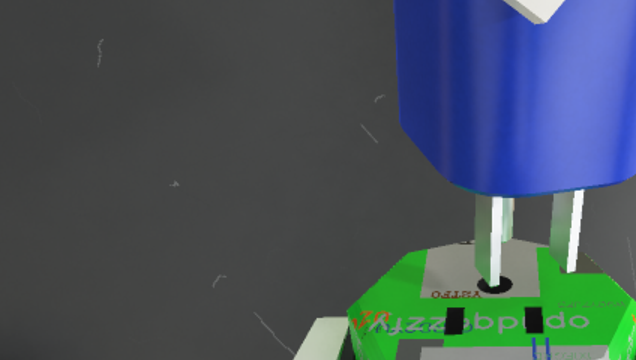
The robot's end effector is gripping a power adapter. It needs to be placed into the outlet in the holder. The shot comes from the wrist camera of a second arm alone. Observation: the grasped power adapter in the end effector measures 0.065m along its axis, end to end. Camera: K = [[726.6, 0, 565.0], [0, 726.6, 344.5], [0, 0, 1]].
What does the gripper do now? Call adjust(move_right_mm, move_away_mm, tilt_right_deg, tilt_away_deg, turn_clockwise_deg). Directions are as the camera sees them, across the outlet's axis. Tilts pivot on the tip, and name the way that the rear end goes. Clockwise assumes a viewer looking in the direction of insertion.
adjust(-2.9, 0.0, -3, 0, 23)
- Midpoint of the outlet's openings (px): (494, 303)
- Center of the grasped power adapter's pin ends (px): (511, 254)
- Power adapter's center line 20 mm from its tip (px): (517, 132)
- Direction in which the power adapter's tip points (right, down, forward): [-0.09, 0.80, 0.59]
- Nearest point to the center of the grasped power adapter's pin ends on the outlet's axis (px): (493, 255)
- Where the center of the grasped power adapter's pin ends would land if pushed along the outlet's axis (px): (512, 302)
